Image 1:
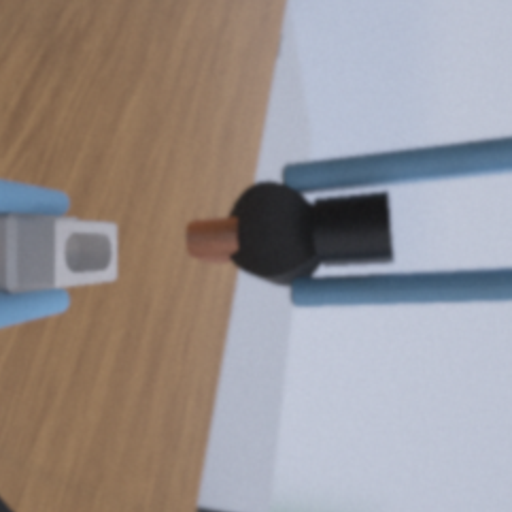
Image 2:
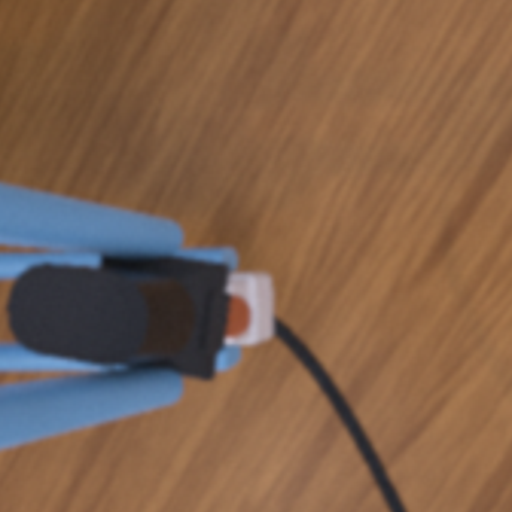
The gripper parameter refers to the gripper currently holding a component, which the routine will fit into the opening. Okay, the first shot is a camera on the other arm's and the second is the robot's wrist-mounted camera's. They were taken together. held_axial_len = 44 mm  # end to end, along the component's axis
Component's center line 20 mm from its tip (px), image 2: (157, 312)
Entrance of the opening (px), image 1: (90, 252)
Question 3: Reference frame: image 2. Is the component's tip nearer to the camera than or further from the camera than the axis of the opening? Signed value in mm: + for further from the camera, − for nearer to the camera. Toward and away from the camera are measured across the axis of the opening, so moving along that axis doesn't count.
-16.6
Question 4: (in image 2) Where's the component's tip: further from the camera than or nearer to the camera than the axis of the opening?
Nearer
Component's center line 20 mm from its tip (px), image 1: (281, 237)
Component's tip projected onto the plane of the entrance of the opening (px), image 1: (123, 243)
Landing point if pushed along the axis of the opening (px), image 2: (245, 303)
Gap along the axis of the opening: 21.0 mm
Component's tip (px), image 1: (200, 243)
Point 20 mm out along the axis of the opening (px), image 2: (135, 321)
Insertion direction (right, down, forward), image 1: [-0.94, 0.00, 0.35]
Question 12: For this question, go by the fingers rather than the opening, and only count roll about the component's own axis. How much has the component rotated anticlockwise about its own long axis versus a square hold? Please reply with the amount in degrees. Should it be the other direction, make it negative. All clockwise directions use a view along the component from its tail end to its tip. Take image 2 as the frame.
-8
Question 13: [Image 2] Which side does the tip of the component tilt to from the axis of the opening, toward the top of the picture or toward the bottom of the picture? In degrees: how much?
Down, 4°
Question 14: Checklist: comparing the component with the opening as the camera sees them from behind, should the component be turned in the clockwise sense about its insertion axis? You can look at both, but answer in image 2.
No
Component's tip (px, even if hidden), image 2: (206, 311)
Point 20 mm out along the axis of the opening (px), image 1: (170, 252)
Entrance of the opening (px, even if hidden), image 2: (179, 313)
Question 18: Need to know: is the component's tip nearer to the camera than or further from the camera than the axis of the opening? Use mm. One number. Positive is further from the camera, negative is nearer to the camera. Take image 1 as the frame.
16.5
